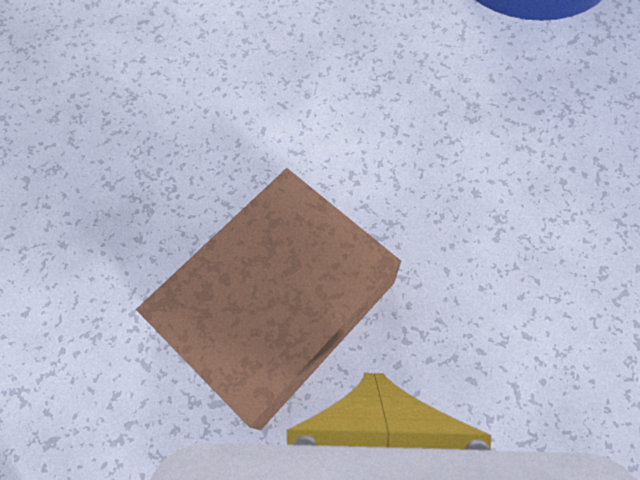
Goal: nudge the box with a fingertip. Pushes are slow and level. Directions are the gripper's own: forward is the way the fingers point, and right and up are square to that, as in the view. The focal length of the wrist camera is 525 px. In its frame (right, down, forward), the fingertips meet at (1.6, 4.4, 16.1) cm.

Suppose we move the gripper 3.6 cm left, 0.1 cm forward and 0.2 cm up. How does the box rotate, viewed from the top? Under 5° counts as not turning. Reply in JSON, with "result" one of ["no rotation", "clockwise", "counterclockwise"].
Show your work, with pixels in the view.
The push goes from (373, 382) to (258, 372).
In the view, it goes mostly left.
The center of mass is at (274, 295). Projected to the push's height, it's at (271, 288).
The push's line passes below the center of mass.
Pushing left, below the center of mass, turns it clockwise.
Answer: {"result": "clockwise"}

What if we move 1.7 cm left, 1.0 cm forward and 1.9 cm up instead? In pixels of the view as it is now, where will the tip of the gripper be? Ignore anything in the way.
(321, 312)

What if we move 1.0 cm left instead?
(339, 381)
